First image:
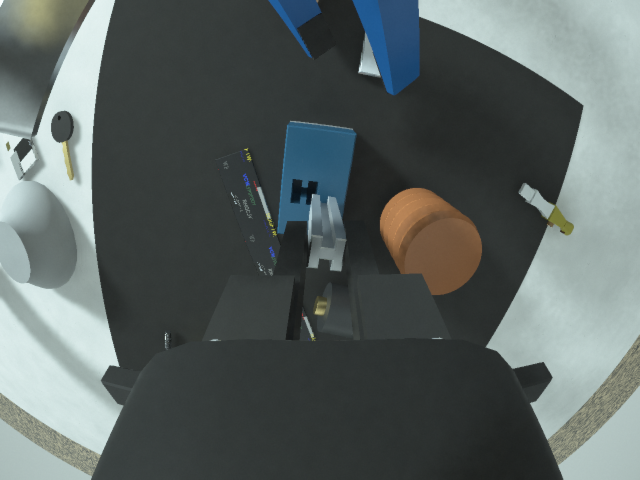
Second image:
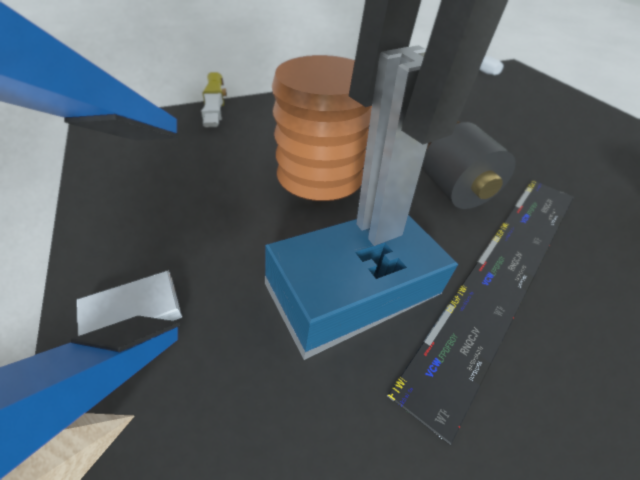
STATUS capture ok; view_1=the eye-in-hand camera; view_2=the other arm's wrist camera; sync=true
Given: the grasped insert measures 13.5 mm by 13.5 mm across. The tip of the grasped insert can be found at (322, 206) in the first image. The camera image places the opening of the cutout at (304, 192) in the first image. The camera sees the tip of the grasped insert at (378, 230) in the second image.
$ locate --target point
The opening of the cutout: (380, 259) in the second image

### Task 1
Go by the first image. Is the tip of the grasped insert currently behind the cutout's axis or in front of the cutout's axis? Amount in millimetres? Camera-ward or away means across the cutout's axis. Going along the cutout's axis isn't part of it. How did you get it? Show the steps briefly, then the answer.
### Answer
The first image: leading end at (322, 206), cutout at (304, 192)
The second image: leading end at (378, 230), cutout at (380, 259)
Let g be the gap along the axis, d the offset away from the first image's camera, and s the offset to the right in the first image
s ≈ 10.7 mm
In the first image it looks 7.0 mm out along the axis: 0.32 g + 0.94 d - 0.09 s = 7.0
In the second image it looks 11.2 mm out along the axis: 0.71 g + 0.57 d + 0.41 s = 11.2
Solving: g = 3.8 mm, d = 7.2 mm
So: Behind, 7.2 mm
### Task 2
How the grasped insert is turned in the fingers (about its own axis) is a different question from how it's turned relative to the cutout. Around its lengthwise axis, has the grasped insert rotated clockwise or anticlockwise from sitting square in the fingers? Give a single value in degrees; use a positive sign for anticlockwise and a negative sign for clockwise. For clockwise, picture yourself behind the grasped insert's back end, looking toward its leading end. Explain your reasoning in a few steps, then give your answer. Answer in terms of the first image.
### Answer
Across its leading end, its midline runs from (311, 205) to (332, 208)
Square in the fingers, that would run from (311, 206) to (332, 206)
So it's rolled about 10° clockwise
So: -10
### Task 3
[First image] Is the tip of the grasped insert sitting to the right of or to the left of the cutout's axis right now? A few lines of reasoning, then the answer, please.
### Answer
Leading end at (322, 206), cutout at (304, 192)
Gap along the axis ≈ 3.8 mm
Pushed straight in, it lands at (322, 204)
Its miss has a component of 18.3 px to the right
Scale that way ≈ 1.7 px/mm
Offset = 18.3 / 1.7 = 10.8 mm
So: Right
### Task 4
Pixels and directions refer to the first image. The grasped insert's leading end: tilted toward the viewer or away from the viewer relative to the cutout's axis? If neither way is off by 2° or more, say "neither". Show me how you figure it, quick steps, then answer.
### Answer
Leading end at (322, 206)
50 mm back along its center line: (325, 237)
If it were straight, that would be at (324, 248)
The difference has a component of 10.9 px toward the viewer
At about 2.05 px/mm, that's 10.9 / 2.05 = 5.3 mm
Its back end leans asin(5.3 / 50) = 6° that way, so its leading end points away from the viewer
So: Away
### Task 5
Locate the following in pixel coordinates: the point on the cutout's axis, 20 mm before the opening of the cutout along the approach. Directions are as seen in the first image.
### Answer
(302, 204)
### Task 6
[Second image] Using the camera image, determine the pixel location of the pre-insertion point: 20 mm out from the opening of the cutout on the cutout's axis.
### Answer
(393, 221)
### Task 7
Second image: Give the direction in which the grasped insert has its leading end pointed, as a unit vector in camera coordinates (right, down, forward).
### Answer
[-0.02, 0.68, 0.74]
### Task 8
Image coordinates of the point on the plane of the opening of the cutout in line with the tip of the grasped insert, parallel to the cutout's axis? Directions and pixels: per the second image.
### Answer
(376, 237)
